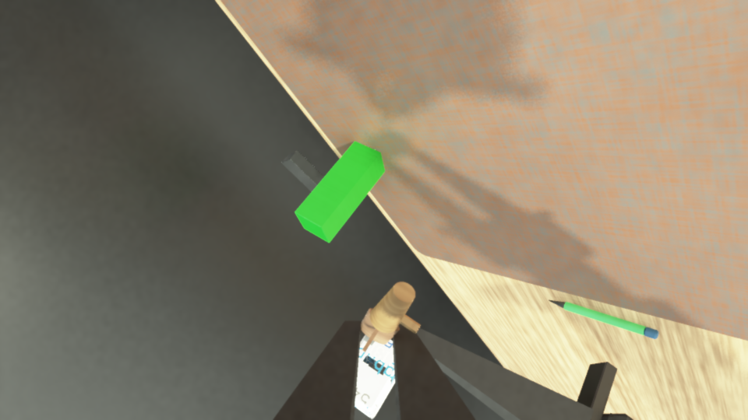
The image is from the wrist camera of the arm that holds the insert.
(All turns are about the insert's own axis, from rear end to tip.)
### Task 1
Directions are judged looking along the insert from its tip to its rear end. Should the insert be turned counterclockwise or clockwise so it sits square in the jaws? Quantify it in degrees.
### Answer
31° clockwise
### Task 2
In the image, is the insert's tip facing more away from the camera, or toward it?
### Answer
Away
